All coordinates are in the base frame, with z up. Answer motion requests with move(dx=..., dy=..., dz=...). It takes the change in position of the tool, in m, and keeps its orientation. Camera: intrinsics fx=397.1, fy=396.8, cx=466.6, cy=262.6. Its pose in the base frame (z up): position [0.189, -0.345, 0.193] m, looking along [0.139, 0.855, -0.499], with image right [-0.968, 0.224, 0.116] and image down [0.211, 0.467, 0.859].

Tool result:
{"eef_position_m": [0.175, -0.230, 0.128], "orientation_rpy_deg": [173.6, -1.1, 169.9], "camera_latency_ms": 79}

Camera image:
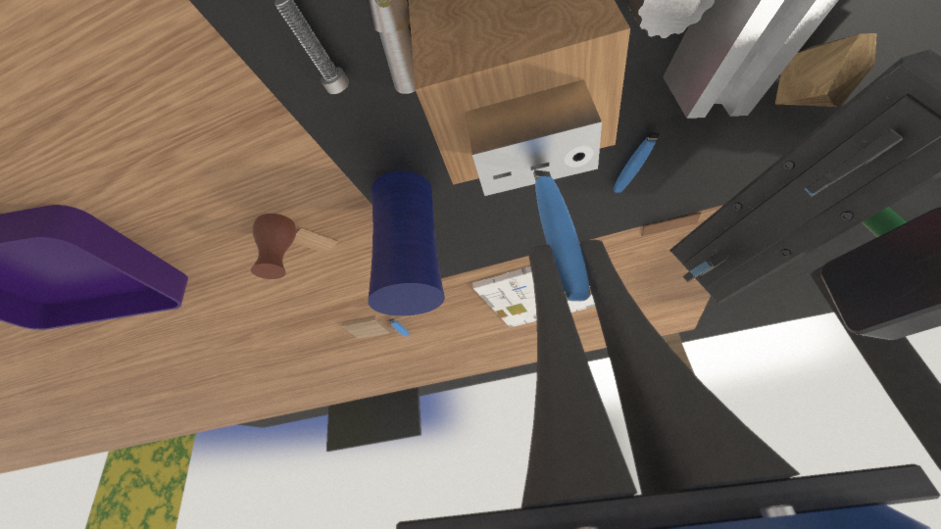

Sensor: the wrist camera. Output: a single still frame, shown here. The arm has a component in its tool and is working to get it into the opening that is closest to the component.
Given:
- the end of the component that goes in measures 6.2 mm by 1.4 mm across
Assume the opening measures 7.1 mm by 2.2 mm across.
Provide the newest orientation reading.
[173.6, -1.1, 169.9]
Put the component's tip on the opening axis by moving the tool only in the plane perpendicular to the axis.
move(dx=0.000, dy=-0.002, dz=0.000)
